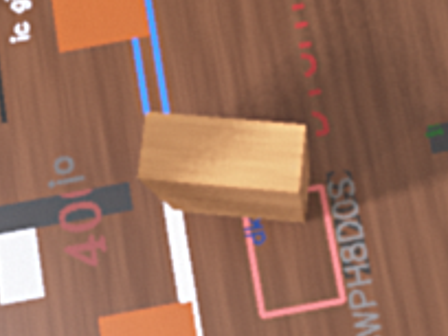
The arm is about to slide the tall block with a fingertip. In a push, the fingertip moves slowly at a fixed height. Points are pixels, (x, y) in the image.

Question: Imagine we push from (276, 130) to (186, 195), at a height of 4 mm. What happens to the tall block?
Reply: It slides, and turns counterclockwise by about 25° (seen from above).
